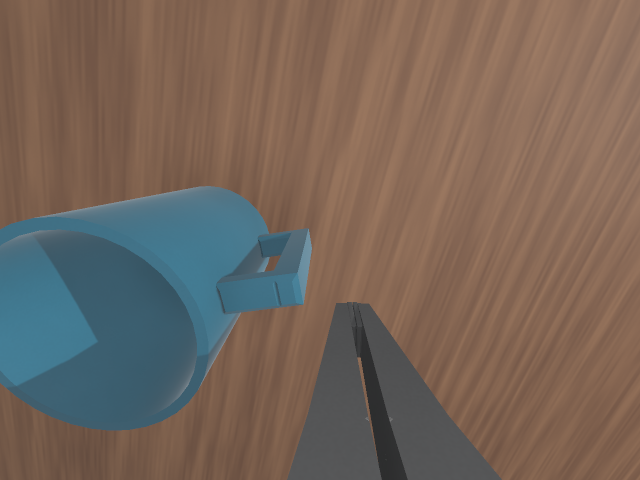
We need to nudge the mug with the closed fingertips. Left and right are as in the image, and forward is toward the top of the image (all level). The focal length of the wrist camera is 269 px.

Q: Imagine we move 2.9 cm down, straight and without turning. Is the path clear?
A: Yes

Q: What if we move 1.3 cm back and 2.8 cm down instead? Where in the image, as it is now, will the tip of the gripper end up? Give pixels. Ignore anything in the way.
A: [344, 307]

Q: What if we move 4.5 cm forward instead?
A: [356, 194]

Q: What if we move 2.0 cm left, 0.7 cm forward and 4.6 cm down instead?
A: [306, 256]

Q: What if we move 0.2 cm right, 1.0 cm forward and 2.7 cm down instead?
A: [351, 265]

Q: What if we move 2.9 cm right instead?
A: [429, 316]

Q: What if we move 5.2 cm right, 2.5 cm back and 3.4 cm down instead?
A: [445, 324]
